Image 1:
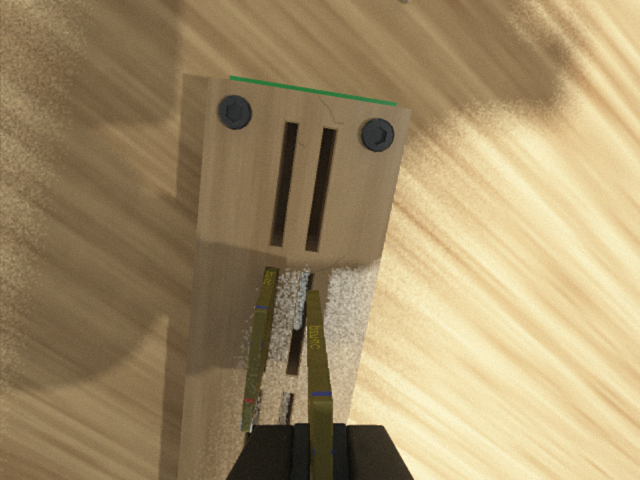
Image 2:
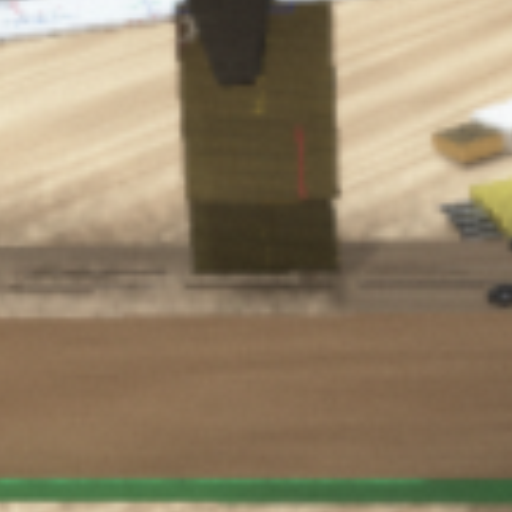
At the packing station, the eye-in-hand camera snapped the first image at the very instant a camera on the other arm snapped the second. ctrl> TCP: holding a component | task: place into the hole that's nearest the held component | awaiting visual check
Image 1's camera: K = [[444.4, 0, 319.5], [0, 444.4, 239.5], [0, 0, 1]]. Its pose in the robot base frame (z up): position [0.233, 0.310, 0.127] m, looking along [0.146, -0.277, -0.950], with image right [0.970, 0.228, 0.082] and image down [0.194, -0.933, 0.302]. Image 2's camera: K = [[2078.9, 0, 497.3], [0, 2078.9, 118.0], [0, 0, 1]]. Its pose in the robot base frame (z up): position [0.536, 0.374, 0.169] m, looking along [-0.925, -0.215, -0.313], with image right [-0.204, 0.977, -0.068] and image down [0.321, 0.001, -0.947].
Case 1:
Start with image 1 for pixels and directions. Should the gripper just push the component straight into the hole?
Not yet. Swing the component's rear end 2 deg left and 2 deg away from the camera, pivoting on its leading end. Turn it 9 deg clockwise, as seen from its rear end. Shift the component 3.0 mm left and 2.9 mm away from the camera. Then push it straight in.
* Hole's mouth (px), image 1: (299, 326)
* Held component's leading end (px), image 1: (312, 352)
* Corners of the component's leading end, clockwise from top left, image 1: (306, 289), (318, 289), (318, 411), (307, 411)
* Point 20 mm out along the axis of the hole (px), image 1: (294, 382)
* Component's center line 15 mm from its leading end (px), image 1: (316, 403)
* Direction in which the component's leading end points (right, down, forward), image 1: [-0.05, -0.25, 0.97]
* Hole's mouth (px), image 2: (255, 285)
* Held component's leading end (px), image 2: (263, 199)
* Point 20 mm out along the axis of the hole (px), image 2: (244, 164)
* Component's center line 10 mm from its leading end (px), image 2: (260, 138)
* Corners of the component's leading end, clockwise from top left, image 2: (186, 198), (340, 195), (339, 199), (185, 203)
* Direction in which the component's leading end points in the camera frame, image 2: [0.02, 0.96, 0.28]
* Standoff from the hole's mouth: 15.0 mm
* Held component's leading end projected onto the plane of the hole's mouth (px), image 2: (271, 290)
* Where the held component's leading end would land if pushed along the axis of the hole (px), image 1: (313, 314)
